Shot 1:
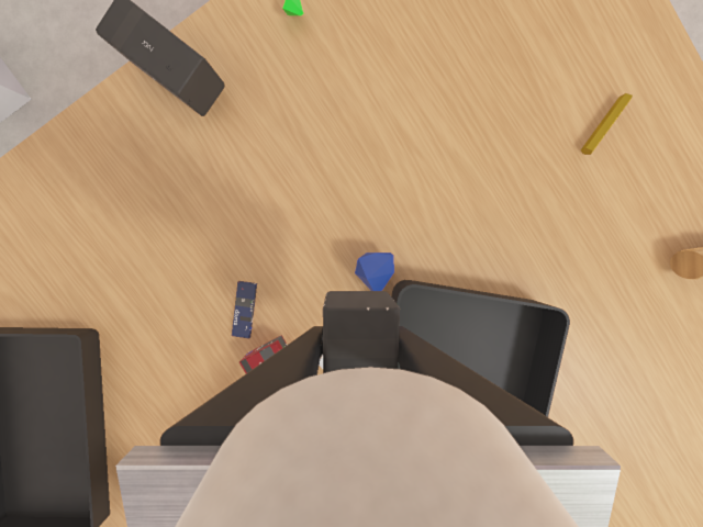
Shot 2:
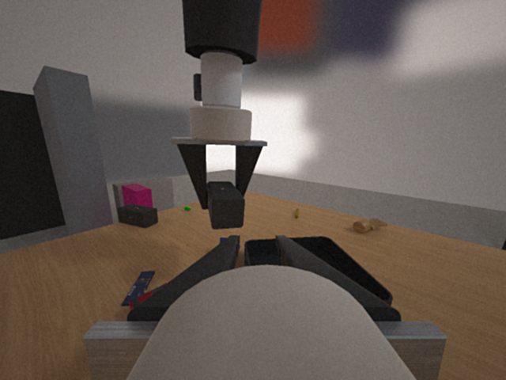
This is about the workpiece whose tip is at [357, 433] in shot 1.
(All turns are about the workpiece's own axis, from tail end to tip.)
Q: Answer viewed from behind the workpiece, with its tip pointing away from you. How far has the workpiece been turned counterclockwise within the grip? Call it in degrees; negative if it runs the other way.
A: 2.4
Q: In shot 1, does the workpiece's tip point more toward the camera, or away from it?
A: away
